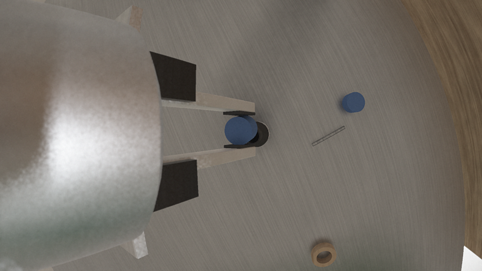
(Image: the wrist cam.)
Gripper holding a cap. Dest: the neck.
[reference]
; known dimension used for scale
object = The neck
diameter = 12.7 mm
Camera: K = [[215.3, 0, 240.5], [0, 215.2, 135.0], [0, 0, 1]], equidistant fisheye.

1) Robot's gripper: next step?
Tilt the cap's tail end 7 deg right and 6 deg up in the image, pivoting on its leading end. Move the cap 4 mm right and 6 mm down in the image. Then slide it straight on.
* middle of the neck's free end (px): (252, 136)
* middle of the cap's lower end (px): (244, 128)
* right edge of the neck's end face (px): (260, 136)
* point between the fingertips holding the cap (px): (247, 129)
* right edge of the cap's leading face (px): (257, 128)
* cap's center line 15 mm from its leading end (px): (238, 131)
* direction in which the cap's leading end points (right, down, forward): [0.29, -0.16, 0.94]
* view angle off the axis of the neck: 8 deg
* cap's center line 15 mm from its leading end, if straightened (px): (240, 128)
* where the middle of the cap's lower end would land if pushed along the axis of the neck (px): (246, 127)
